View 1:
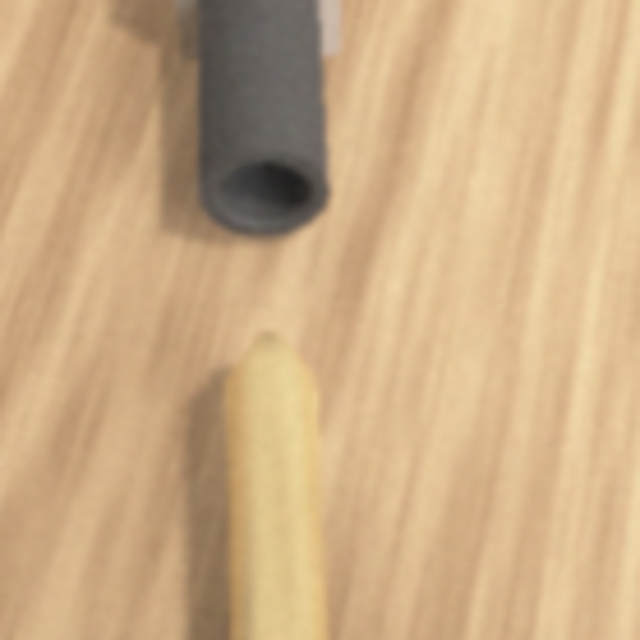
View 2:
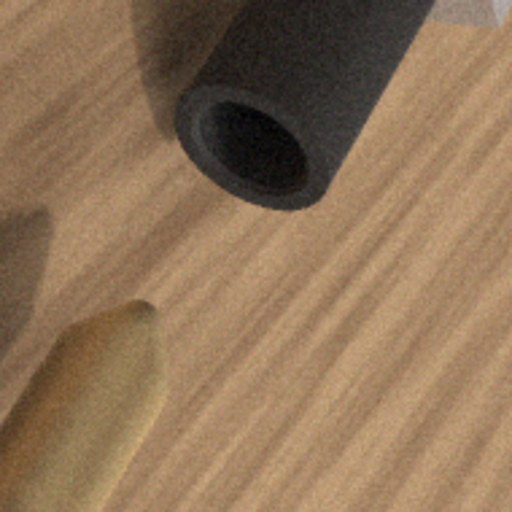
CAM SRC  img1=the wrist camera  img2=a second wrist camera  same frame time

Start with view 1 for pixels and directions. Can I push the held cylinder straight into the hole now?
Yes. It's lined up and straight, so guide it straight in.
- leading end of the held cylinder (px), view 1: (269, 340)
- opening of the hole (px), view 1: (264, 195)
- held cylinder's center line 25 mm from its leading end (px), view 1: (277, 583)
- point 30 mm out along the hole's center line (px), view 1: (273, 464)
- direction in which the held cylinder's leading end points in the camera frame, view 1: [-0.02, -0.90, 0.44]
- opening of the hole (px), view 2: (249, 149)
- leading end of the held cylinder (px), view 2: (146, 313)
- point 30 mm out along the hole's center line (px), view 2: (52, 462)
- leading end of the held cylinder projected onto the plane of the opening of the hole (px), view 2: (249, 148)
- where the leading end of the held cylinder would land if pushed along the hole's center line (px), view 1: (264, 195)
